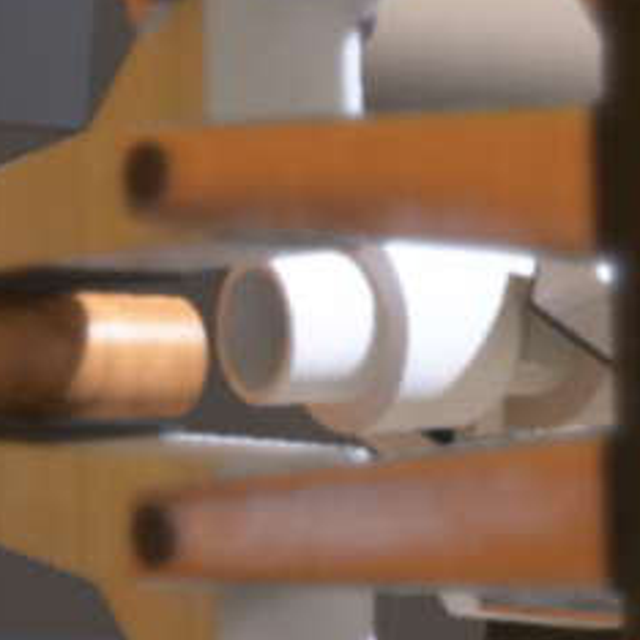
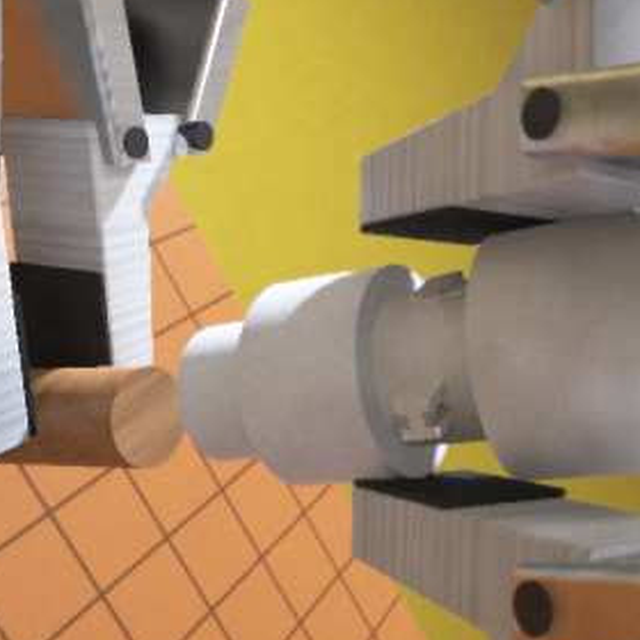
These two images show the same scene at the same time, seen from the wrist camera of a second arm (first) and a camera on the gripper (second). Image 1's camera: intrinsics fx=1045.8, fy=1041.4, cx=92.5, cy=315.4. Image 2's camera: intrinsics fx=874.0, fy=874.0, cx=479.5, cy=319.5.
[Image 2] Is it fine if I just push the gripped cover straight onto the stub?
Not yet. Tilt the gripped cover's back end 6° toward the bottom of the picture, pivoting on its leading end. Shift the gripped cover 3.1 mm toward the bottom of the picture and 2.4 mm to the near side. Then slide it straight on.
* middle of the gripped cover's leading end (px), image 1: (252, 329)
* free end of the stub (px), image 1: (173, 357)
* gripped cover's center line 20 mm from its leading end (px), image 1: (391, 327)
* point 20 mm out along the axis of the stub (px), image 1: (310, 358)
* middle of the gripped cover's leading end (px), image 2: (221, 393)
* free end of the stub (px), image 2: (150, 417)
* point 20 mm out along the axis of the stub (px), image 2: (275, 417)
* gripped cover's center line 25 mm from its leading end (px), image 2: (387, 372)
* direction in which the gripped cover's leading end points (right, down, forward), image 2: [-0.92, 0.14, 0.37]
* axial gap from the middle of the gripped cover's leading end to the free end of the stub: 9.7 mm
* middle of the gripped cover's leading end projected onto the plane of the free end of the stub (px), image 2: (164, 394)
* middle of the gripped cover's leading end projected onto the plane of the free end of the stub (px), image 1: (183, 328)

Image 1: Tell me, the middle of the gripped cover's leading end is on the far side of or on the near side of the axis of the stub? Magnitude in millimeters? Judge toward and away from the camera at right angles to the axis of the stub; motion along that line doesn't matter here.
2.0 mm to the near side

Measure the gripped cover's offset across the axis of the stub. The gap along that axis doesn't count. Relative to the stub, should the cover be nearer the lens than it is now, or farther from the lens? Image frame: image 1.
Farther
